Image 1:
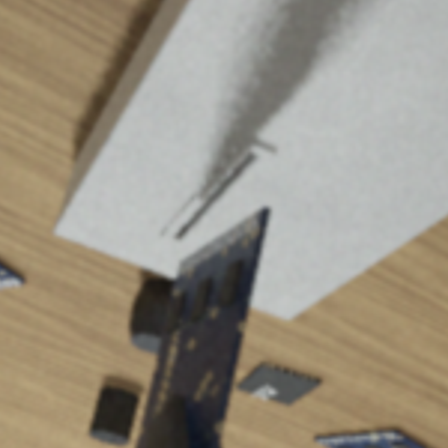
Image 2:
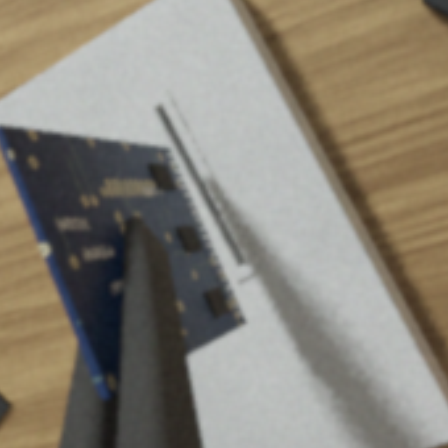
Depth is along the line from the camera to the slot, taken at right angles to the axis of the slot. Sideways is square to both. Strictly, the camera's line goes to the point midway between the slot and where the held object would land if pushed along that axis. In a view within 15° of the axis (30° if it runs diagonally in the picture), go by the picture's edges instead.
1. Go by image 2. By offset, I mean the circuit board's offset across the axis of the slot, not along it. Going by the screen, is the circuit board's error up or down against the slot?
The error is down on the screen.
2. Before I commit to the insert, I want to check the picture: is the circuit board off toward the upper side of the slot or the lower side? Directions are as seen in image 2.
It's off toward the lower side in the picture.
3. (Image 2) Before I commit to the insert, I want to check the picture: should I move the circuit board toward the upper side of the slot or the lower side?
Move it toward the upper side in the picture.
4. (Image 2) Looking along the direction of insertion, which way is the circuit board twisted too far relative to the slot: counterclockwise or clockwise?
clockwise
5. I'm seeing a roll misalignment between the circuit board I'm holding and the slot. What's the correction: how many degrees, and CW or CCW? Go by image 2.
2° CCW
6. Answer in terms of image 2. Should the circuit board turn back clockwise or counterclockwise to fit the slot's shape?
counterclockwise
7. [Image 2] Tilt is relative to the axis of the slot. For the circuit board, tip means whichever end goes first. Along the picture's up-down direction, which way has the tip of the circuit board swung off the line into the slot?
Downward
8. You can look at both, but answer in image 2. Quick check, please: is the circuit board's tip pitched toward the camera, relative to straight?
Yes
